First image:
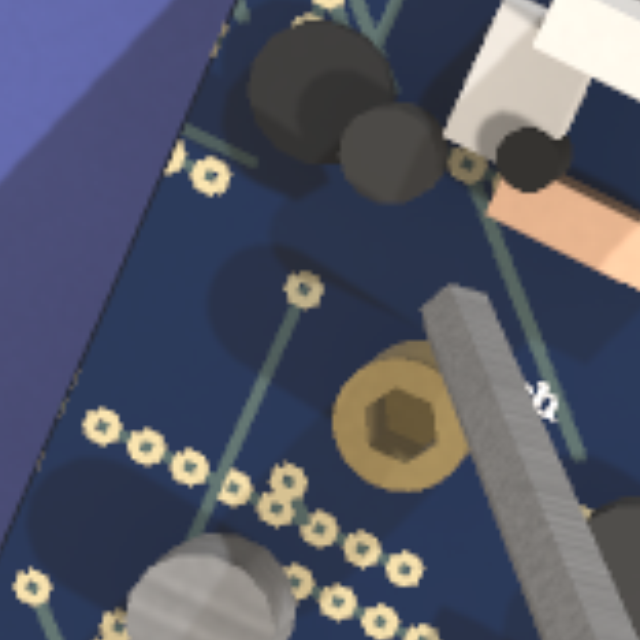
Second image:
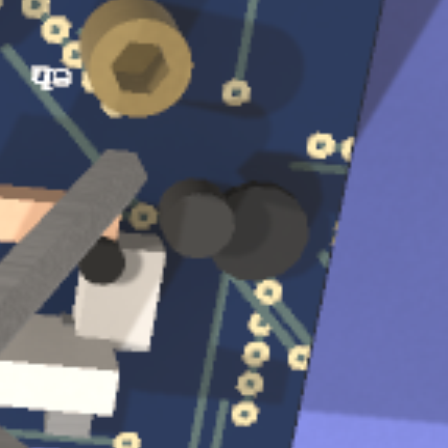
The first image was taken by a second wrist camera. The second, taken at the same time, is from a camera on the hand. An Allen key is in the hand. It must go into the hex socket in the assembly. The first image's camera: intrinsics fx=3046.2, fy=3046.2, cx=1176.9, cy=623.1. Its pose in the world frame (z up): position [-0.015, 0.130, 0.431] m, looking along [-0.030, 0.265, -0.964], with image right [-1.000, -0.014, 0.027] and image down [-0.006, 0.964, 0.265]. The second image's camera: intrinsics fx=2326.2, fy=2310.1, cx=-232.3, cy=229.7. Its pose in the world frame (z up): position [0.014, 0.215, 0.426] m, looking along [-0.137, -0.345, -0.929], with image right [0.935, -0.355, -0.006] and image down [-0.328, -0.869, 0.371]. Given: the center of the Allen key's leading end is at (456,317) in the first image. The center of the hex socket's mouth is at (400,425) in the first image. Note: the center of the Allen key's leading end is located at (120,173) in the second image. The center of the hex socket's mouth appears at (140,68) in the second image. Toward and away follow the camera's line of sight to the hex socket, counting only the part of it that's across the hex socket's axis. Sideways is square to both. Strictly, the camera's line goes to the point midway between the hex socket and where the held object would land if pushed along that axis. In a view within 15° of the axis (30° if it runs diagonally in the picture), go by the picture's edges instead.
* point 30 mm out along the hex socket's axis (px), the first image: (244,570)
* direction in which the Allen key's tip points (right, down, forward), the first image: [-0.34, -0.43, 0.84]
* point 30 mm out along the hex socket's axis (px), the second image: (218,233)
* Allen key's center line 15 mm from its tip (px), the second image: (63,236)
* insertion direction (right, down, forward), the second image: [0.01, -0.37, 0.93]
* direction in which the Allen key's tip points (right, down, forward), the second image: [0.37, -0.28, 0.88]
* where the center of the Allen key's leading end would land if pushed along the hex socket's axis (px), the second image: (117,163)
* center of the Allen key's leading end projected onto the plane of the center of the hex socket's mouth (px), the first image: (464,310)
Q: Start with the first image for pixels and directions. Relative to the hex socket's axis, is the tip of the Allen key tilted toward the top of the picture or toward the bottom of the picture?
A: up
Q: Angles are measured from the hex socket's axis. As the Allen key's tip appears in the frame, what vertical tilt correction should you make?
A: Tip tilted down
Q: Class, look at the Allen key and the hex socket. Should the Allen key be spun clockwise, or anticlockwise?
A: clockwise
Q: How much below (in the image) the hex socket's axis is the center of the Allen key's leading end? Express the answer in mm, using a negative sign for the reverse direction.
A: -5.9
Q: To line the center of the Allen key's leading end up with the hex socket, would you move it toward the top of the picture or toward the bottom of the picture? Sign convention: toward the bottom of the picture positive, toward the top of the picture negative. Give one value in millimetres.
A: 5.9
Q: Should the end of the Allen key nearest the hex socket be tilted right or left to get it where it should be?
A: right
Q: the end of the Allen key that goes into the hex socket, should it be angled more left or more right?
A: right
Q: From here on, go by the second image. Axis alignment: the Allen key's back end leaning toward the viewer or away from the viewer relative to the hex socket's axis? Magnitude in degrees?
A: 13° toward
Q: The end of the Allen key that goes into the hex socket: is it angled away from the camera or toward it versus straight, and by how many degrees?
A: Away from the camera, 13°
